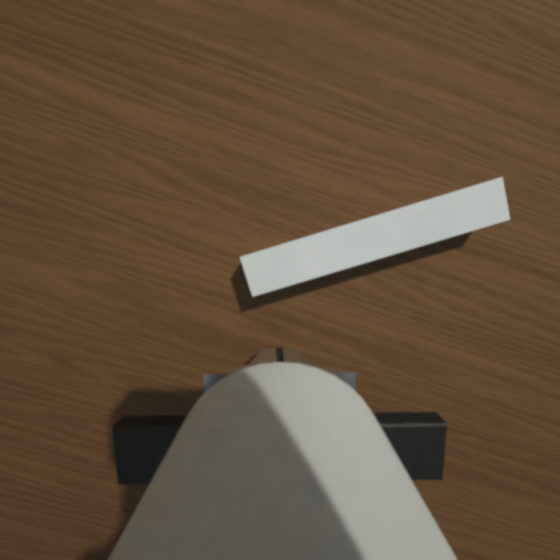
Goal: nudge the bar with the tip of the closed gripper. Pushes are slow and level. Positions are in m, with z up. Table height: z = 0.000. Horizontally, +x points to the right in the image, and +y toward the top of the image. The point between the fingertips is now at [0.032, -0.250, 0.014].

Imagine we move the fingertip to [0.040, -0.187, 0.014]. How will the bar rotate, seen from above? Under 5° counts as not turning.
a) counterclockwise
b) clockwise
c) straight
b

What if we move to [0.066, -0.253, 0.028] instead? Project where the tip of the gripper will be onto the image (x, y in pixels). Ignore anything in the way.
[349, 379]

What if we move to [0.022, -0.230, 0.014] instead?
[259, 323]
